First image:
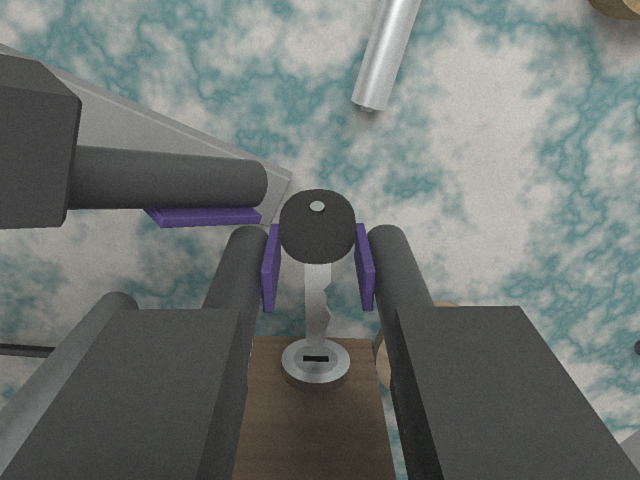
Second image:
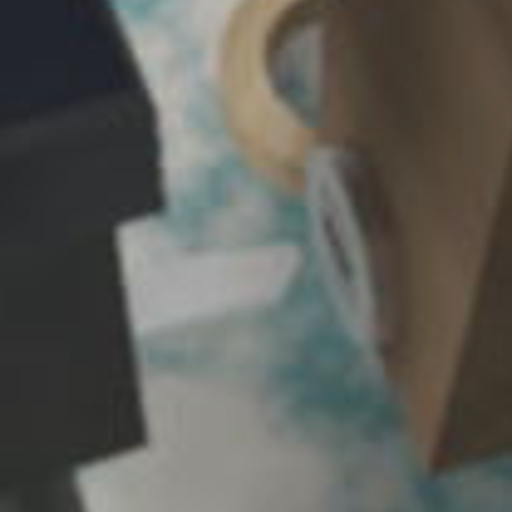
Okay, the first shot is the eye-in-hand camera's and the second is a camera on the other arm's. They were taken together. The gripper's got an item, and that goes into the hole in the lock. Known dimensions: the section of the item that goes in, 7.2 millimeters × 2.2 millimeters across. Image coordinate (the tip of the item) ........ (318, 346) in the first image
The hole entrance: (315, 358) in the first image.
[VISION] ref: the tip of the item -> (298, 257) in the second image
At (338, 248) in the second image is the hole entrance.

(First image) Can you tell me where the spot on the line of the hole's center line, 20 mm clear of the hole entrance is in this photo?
(319, 301)

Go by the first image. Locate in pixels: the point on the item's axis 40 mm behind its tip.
(317, 222)

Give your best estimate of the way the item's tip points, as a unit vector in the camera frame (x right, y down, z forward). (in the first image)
[0.01, 0.90, 0.43]

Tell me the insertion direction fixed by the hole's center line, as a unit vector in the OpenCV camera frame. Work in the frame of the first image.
[-0.05, 0.90, 0.42]

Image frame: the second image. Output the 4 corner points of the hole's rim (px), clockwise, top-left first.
(326, 211), (351, 272), (349, 286), (325, 225)

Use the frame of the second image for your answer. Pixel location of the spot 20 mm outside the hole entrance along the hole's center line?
(144, 298)

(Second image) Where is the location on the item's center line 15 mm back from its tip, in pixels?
(156, 301)

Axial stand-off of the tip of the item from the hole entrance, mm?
3.9 mm

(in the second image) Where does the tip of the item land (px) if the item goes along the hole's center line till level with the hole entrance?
(335, 247)

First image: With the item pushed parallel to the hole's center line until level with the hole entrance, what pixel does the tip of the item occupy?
(317, 357)

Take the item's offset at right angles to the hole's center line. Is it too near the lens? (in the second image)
No

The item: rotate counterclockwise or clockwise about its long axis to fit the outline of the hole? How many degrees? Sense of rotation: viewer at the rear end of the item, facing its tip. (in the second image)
0°

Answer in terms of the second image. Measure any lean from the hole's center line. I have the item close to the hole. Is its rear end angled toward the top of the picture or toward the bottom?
Bottom

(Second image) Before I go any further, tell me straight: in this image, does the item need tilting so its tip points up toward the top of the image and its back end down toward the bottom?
No
